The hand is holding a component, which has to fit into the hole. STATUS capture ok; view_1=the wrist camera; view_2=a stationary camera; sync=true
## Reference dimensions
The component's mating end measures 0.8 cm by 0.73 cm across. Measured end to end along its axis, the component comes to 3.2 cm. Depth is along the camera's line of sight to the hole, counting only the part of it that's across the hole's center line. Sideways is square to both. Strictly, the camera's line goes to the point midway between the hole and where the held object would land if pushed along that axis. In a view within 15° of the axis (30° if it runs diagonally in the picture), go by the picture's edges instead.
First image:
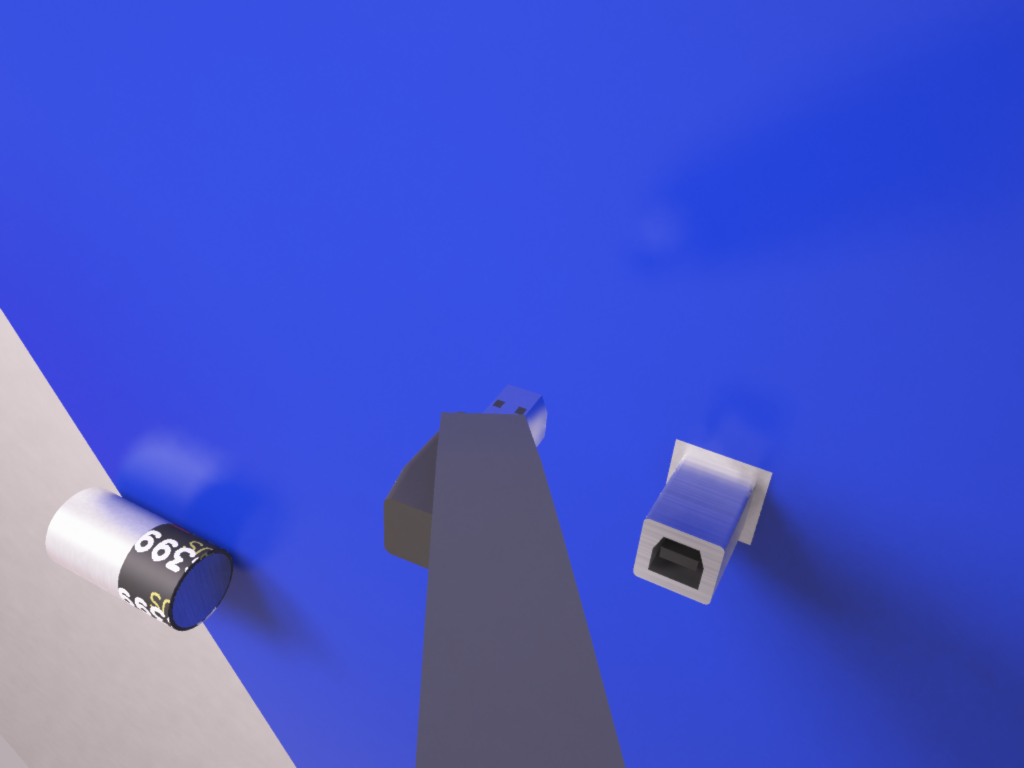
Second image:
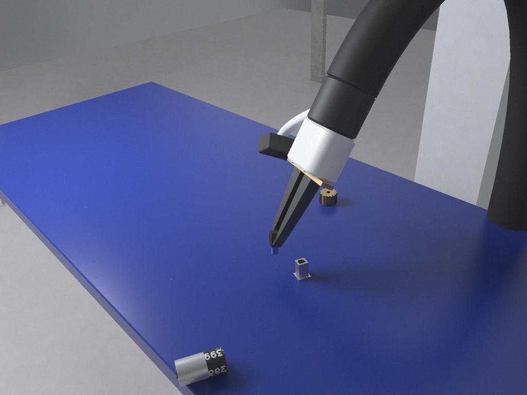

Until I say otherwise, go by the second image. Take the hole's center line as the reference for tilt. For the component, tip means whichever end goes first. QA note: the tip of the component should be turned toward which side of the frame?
Right
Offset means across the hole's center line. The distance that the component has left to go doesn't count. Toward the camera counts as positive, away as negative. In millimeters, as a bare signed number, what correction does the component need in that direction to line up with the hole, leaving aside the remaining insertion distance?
12.4
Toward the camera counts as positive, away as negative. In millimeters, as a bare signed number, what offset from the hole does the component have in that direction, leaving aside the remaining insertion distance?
-12.4
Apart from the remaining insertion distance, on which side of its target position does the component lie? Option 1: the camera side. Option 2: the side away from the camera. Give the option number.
2
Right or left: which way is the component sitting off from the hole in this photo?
left
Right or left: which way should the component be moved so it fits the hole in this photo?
right
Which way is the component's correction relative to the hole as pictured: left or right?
Right
